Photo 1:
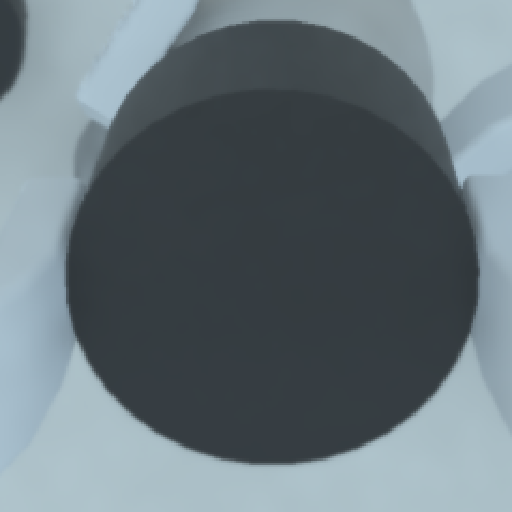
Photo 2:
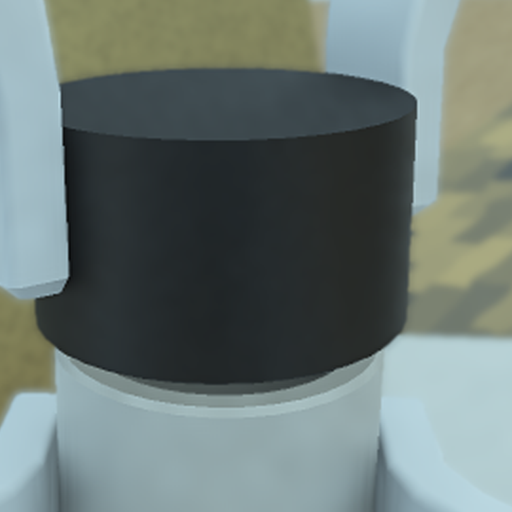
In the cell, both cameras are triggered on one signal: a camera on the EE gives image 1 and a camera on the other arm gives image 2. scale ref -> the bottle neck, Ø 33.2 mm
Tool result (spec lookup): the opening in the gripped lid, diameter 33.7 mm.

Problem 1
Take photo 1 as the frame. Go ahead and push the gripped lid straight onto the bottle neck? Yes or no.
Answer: No. Swing the gripped lid's back end 3 degrees toward the viewer, pivoting on its leading end. Then push it straight on.
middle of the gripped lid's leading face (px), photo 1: [276, 188]
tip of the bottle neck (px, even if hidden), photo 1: [277, 180]
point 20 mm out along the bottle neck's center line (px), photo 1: [275, 255]
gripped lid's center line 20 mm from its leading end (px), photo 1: [272, 277]
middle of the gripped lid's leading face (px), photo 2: [221, 309]
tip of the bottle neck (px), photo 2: [220, 332]
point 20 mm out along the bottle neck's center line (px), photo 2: [223, 140]
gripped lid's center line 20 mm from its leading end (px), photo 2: [220, 112]
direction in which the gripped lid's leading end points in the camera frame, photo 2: [0.00, 0.95, 0.30]
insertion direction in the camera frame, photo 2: [-0.02, 0.94, 0.35]
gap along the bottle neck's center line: 2.5 mm
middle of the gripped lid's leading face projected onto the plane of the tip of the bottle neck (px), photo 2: [221, 332]
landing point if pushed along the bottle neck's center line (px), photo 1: [276, 180]
